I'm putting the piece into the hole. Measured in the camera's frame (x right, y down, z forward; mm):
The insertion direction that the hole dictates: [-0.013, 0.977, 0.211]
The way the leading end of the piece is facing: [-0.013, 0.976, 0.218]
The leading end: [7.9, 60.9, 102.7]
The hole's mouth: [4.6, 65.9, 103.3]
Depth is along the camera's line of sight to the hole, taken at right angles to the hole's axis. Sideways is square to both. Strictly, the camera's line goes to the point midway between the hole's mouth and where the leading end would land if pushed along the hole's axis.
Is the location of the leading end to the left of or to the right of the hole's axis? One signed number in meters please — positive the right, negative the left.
0.003

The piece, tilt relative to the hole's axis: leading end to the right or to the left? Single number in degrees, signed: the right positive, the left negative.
-0.1

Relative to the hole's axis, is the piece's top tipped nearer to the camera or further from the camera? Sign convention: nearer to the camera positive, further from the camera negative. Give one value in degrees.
0.4

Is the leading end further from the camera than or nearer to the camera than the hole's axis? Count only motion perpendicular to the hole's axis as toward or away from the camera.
Further
